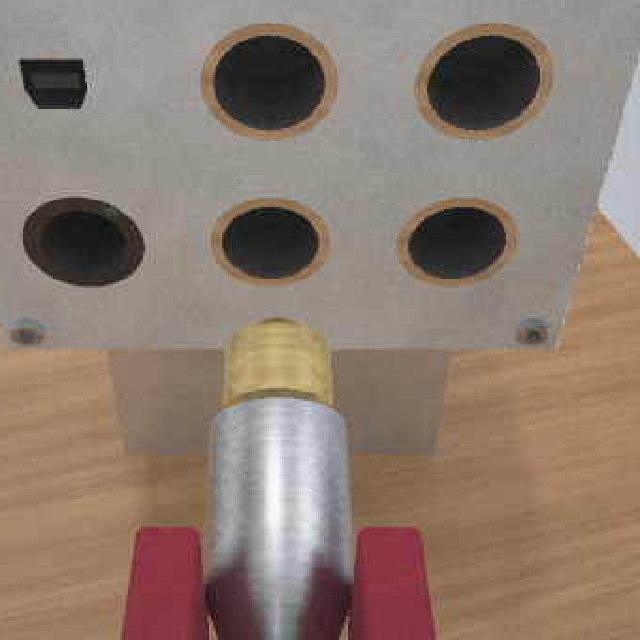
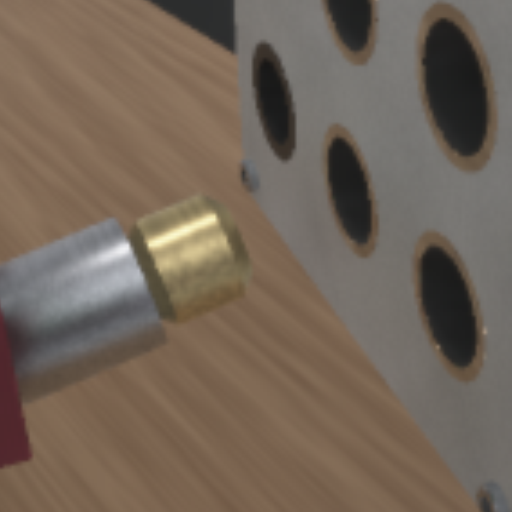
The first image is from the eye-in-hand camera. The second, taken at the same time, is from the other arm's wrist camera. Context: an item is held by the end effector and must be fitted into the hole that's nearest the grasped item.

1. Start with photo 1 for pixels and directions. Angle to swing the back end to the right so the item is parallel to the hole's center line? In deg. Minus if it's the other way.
0
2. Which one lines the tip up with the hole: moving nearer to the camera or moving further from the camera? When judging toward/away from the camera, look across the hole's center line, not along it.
nearer
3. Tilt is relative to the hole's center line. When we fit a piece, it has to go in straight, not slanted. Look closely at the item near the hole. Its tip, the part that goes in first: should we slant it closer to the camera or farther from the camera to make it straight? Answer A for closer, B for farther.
B
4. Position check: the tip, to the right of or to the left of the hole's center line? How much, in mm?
right, 1 mm
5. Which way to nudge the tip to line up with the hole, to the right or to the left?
left
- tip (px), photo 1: [277, 336]
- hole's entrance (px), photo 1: [270, 243]
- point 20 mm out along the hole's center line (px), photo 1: [269, 341]
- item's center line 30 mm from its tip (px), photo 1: [278, 556]
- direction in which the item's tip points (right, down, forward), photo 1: [0.00, -0.75, 0.67]
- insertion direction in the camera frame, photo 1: [0.00, -0.60, 0.80]
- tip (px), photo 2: [236, 239]
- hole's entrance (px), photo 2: [349, 191]
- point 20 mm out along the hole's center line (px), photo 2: [211, 224]
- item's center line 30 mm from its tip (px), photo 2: [28, 327]
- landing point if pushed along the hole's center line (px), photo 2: [353, 210]
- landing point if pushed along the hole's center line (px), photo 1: [278, 255]
